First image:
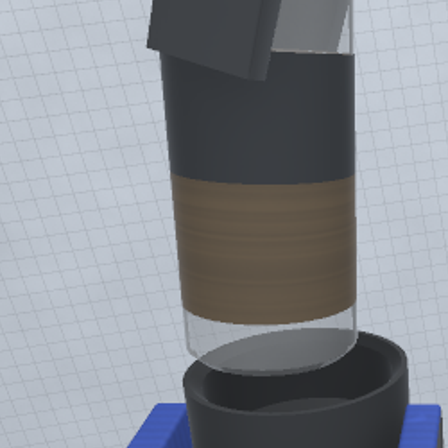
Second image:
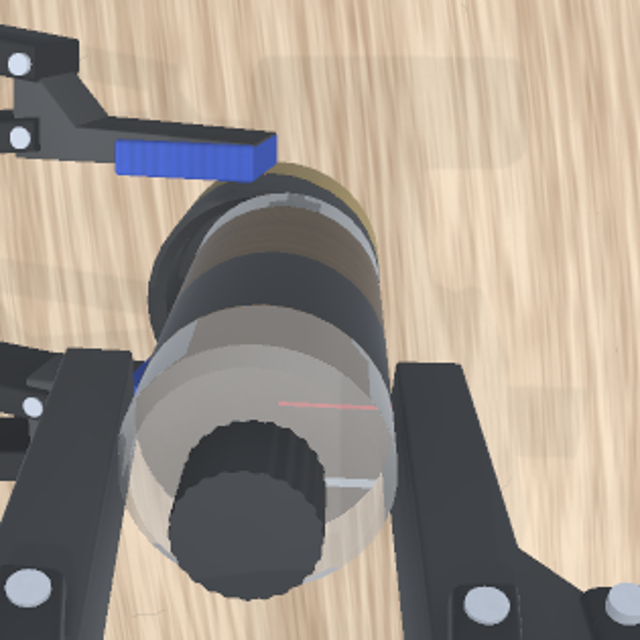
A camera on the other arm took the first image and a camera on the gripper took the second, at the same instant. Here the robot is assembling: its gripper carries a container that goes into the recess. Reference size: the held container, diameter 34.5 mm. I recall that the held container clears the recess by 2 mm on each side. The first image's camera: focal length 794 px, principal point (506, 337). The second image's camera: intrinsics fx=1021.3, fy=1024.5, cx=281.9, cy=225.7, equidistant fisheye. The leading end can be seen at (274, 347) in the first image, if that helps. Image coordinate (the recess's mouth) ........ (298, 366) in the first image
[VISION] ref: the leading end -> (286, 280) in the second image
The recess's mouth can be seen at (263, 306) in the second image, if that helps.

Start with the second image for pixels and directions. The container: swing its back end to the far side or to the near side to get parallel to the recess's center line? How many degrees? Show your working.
If it were straight, the container would be seen about 17° from end-on
It's seen about 19° from end-on
Its back end leans 19 - 17 = 2° to the far side, so its leading end points to the near side
Final answer: 2° to the near side
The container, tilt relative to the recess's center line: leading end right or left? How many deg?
2° left
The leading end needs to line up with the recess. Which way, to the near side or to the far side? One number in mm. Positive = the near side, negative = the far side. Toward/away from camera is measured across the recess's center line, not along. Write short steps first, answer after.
The second image: leading end at (286, 280), recess at (263, 306)
The first image: leading end at (274, 347), recess at (298, 366)
Let g be the gap along the axis, d the offset away from the second image's camera, and s the offset to the right in the second image
s ≈ 2.8 mm
In the second image it looks -5.9 mm out along the axis: 0.32 g + 0.95 d - 0.02 s = -5.9
In the first image it looks 4.3 mm out along the axis: 0.92 g - 0.2 d + 0.33 s = 4.3
Solving: g = 2.2 mm, d = -6.9 mm
Final answer: -6.9
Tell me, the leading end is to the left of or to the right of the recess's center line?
Right
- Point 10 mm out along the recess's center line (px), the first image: (293, 320)
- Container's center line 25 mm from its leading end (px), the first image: (268, 231)
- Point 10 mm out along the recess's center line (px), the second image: (257, 322)
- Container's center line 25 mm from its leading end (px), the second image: (278, 330)
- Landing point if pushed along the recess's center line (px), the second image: (286, 276)
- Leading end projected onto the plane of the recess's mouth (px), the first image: (275, 357)
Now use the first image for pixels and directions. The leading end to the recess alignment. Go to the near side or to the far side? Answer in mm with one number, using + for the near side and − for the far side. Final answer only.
6.0
